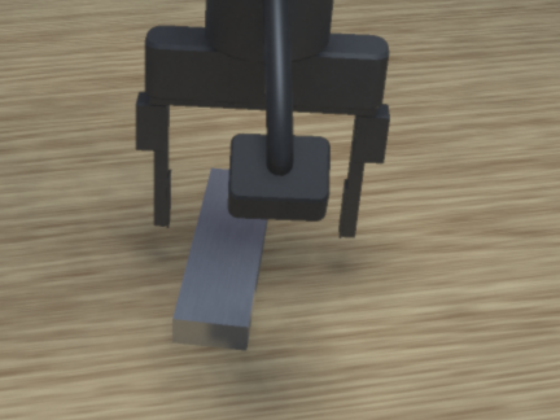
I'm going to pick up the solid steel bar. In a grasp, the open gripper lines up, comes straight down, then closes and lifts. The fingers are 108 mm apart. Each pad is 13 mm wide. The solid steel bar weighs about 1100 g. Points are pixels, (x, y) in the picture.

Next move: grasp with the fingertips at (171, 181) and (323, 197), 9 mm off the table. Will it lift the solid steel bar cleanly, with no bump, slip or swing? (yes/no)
no
